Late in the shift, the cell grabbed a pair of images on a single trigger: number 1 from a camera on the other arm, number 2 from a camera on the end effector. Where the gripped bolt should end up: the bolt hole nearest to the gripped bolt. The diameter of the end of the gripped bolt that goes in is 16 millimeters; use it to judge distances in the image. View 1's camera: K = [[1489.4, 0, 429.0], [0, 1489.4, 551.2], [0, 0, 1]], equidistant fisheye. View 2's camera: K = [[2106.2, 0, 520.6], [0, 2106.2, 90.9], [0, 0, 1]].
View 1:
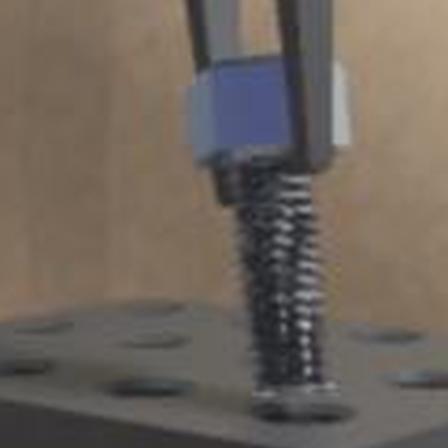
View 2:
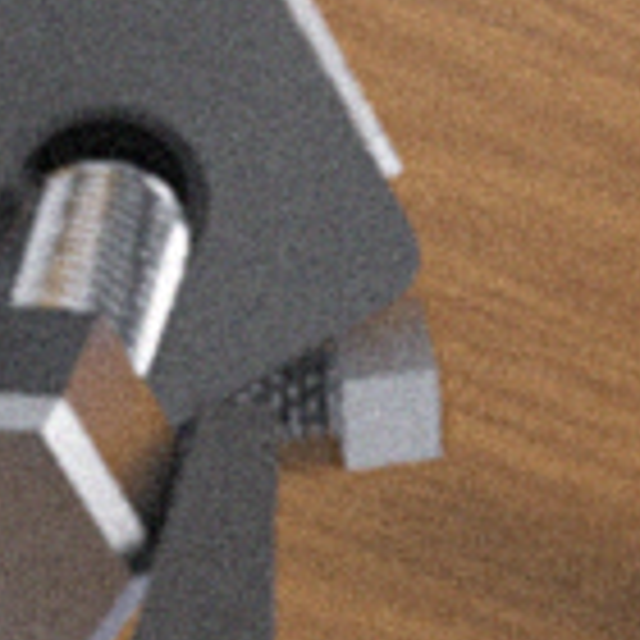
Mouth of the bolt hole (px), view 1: x=301, y=412
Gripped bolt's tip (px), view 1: x=291, y=394
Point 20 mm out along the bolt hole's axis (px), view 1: x=302, y=300
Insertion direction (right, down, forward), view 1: [-0.03, 0.95, 0.30]
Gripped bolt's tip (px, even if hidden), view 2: x=106, y=236
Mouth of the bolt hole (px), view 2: x=103, y=205
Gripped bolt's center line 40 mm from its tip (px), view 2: x=10, y=438
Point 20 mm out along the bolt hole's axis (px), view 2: x=114, y=287
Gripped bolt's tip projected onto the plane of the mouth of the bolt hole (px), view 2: x=104, y=223
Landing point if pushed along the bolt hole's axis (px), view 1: x=291, y=413
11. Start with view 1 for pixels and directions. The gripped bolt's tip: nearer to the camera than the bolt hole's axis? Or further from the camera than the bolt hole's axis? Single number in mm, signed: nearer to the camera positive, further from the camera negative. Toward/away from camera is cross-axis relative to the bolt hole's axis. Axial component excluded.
0.9
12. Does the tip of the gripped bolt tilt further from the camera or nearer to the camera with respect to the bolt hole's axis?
Nearer
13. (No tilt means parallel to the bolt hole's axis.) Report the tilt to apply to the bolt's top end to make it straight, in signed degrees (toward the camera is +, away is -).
+12°
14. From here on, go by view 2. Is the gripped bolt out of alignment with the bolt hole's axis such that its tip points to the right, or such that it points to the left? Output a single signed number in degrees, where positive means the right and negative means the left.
13
